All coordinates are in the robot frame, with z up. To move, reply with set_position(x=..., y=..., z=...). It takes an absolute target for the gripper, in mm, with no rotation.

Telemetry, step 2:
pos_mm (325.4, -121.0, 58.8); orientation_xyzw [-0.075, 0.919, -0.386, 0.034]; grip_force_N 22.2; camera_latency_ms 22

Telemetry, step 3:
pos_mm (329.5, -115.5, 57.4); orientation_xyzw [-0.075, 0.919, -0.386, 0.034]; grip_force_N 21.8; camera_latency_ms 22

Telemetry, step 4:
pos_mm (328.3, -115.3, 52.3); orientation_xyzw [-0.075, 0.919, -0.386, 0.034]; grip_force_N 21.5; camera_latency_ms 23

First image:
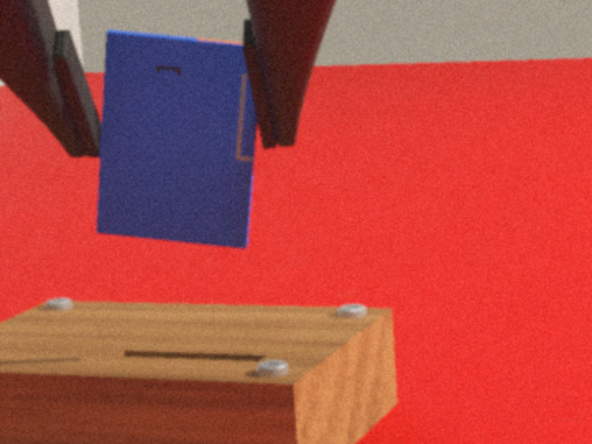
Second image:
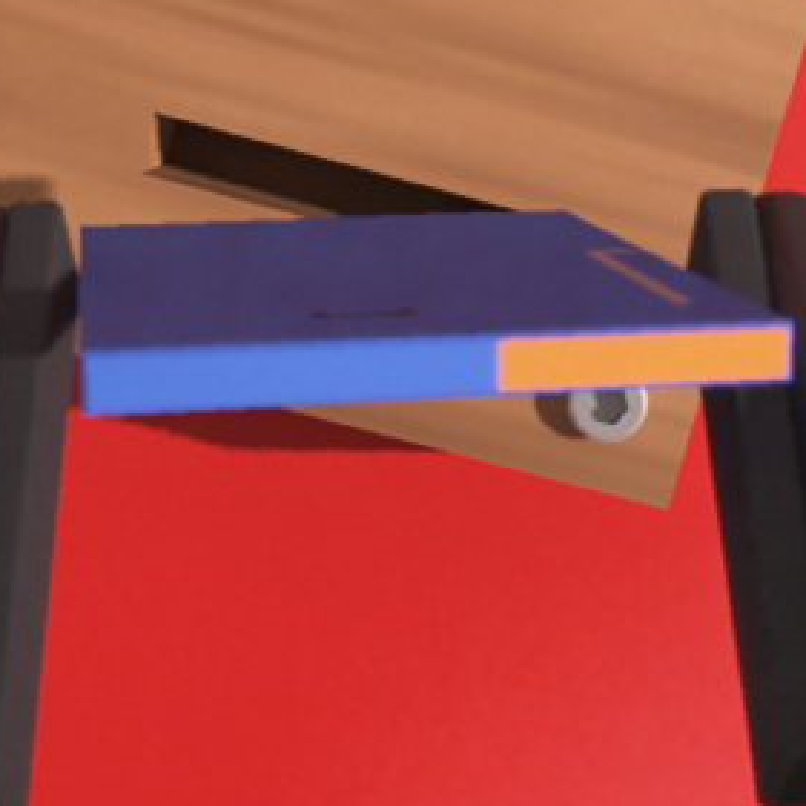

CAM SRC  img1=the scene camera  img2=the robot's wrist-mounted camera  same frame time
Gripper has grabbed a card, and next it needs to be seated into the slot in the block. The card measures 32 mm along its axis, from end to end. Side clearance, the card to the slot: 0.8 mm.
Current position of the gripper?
(328.3, -115.3, 52.3)
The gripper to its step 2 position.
set_position(x=325.4, y=-121.0, z=58.8)
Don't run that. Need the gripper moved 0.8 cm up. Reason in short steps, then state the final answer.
Now at (328.3, -115.3, 52.3)
Move by (0.0, 0.0, 8.0)
x: 328.3 + 0.0 = 328.3
y: -115.3 + 0.0 = -115.3
z: 52.3 + 8.0 = 60.3
=> set_position(x=328.3, y=-115.3, z=60.3)
